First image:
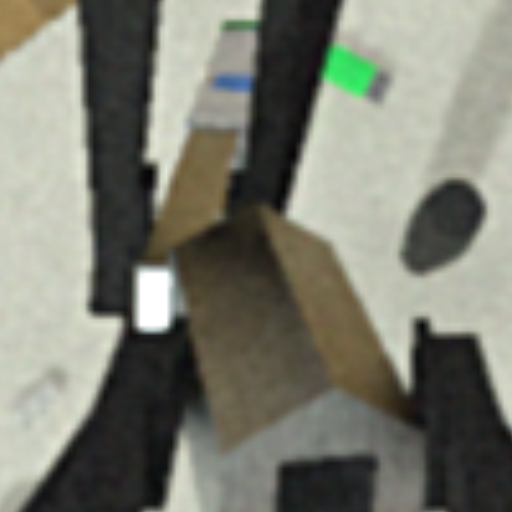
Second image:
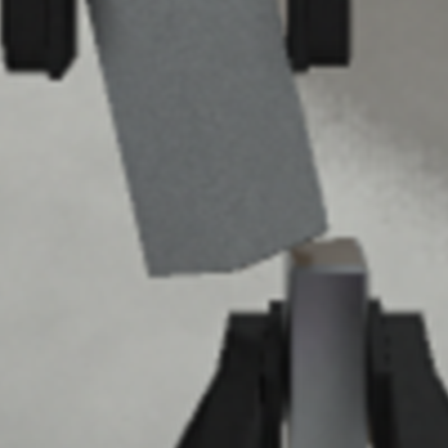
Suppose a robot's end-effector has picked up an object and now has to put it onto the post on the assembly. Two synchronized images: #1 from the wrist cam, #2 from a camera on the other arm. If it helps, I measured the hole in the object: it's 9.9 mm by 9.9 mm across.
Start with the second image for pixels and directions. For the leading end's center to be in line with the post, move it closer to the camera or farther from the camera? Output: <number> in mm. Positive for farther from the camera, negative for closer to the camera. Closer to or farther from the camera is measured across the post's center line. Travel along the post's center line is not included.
4
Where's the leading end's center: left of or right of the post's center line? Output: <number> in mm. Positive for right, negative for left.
-10
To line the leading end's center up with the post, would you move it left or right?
right
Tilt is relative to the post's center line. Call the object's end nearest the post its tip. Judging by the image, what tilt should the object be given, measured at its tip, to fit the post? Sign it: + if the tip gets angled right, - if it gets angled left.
-13°
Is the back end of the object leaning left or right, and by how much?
Left, 13°
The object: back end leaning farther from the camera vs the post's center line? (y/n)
yes
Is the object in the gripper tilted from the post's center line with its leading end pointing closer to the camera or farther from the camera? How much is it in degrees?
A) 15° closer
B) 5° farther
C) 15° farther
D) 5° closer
D
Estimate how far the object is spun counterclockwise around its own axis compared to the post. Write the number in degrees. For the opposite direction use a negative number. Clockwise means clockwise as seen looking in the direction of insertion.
-2
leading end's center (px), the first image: [247, 288]
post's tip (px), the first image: [171, 304]
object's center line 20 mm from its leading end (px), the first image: [278, 373]
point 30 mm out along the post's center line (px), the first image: [139, 419]
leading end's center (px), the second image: [241, 240]
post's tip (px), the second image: [325, 251]
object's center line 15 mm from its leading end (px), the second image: [211, 112]
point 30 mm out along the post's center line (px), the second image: [323, 0]
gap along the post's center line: 3 mm
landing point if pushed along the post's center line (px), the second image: [241, 265]
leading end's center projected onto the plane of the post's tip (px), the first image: [249, 279]
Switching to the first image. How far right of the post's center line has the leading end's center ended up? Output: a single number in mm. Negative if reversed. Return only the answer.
9
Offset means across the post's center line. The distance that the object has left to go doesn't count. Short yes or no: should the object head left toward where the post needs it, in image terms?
Yes
